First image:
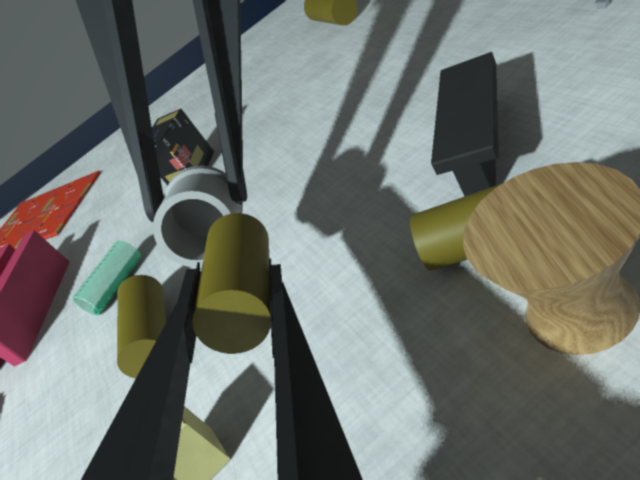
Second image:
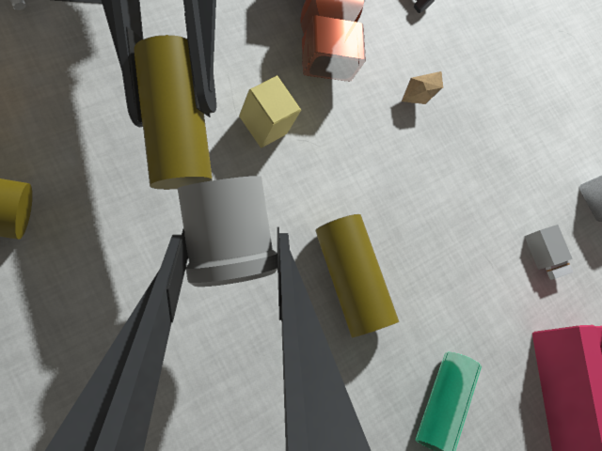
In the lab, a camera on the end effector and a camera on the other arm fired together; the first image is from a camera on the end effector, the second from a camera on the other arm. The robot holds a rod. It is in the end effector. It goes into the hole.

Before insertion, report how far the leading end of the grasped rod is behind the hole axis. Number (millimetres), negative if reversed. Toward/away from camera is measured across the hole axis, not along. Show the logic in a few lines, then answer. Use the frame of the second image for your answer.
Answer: The second image: tip at x=181, y=183, hole at x=219, y=182
The first image: tip at x=238, y=240, hole at x=194, y=230
Let g be the gap along the axis, d the offset away from the second image's camera, and s the offset to the right in the second image
s ≈ -14.0 mm
In the second image it looks 1.8 mm out along the axis: 1.0 g - 0.07 d = 1.8
In the first image it looks 16.8 mm across the axis (right is positive): 0.7 d - 0.72 s = 16.8
Solving: g = 2.5 mm, d = 9.6 mm
Answer: +9.6
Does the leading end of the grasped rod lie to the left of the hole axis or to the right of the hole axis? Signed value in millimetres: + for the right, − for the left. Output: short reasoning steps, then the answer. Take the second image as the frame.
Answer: Tip at x=181, y=183, hole at x=219, y=182
Gap along the axis ≈ 2.5 mm
Pushed straight in, it lands at x=182, y=189
Its miss has a component of 38.1 px to the left
Scale that way ≈ 2.71 px/mm
Offset = 38.1 / 2.71 = 14.1 mm
Answer: -14.1
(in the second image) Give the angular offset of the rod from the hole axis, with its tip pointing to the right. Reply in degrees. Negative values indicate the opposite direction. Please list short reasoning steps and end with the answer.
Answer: Tip at x=181, y=183
50 mm back along its center line: x=166, y=57
If it were straight, that would be at x=160, y=52
The difference has a component of 4.1 px to the right
At about 2.67 px/mm, that's 4.1 / 2.67 = 1.5 mm
Its tail end leans asin(1.5 / 50) = 2° that way, so its tip points to the left
Answer: -2
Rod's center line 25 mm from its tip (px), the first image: x=235, y=274
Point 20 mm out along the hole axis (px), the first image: x=187, y=249
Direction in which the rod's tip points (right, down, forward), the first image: [-0.09, -0.46, 0.88]
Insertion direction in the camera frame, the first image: [-0.08, -0.35, 0.93]
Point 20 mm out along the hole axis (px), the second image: x=211, y=128
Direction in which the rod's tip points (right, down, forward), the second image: [0.14, 0.99, -0.09]
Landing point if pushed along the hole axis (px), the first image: x=238, y=238
